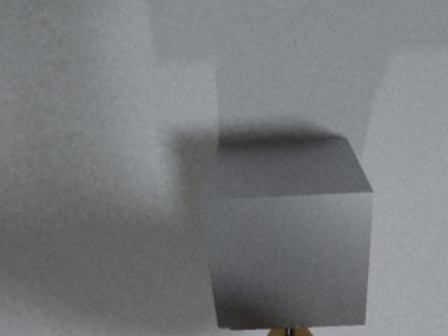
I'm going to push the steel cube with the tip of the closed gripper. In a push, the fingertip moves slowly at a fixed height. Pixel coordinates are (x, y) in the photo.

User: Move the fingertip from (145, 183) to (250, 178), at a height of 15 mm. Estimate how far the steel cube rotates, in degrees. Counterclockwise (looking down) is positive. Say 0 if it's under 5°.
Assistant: -23
